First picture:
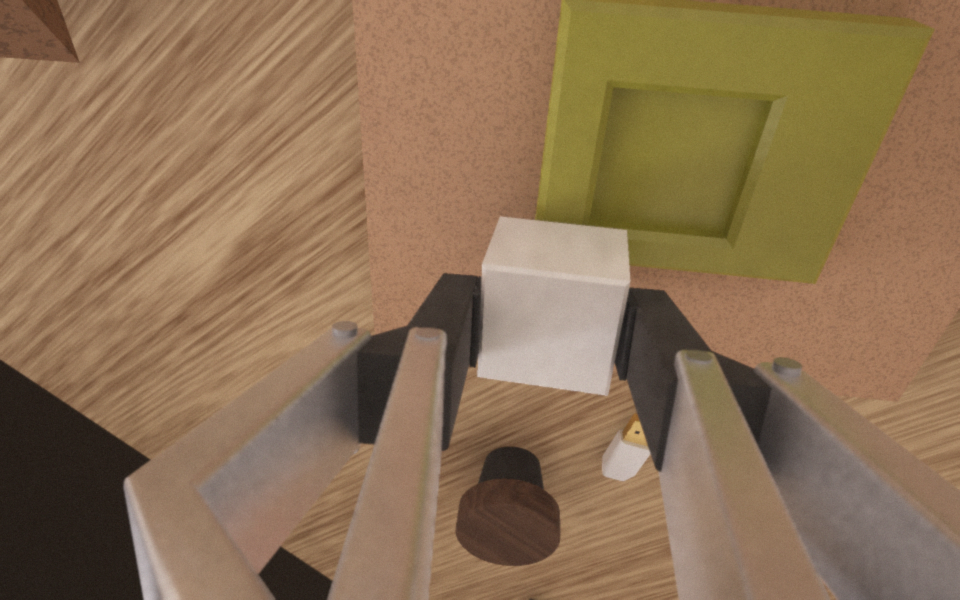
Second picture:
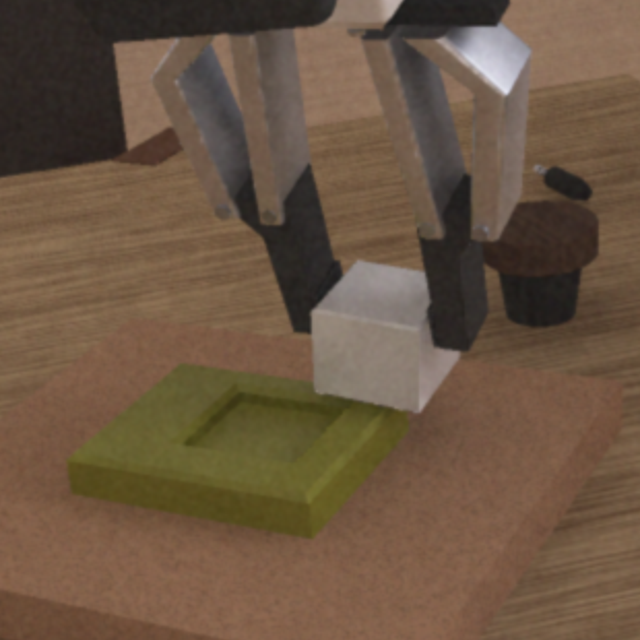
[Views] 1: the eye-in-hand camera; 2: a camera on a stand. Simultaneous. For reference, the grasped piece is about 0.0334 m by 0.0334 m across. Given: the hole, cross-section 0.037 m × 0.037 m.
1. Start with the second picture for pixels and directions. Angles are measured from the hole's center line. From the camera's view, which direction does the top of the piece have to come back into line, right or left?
Left
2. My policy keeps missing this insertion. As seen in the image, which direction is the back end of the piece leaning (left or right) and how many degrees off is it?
Right, 2 degrees
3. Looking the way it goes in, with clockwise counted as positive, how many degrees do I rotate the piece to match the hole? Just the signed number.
+2
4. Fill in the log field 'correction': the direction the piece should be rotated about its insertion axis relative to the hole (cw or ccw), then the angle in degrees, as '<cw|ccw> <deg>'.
cw 2
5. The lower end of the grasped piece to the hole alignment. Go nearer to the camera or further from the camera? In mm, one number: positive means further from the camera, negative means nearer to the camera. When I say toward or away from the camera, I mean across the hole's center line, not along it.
-17.2
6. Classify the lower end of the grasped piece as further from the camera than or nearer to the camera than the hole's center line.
Further
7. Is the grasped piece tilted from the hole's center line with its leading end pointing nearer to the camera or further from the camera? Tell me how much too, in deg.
6° further
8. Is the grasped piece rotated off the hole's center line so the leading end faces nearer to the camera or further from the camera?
Further
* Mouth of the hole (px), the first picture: (674, 171)
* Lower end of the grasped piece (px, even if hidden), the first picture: (556, 276)
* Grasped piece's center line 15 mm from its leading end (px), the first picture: (552, 304)
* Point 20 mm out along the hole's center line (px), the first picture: (689, 208)
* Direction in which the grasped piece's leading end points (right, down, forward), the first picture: [0.17, -0.51, 0.84]
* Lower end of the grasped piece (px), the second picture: (387, 376)
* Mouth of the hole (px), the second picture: (263, 421)
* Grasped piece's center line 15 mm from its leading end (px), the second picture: (387, 333)
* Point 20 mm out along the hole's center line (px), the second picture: (257, 359)
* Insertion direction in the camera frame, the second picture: [0.10, 0.89, 0.44]
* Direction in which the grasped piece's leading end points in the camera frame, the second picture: [0.06, 0.85, 0.53]
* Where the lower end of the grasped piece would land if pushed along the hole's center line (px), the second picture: (388, 384)
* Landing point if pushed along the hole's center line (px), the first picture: (556, 271)
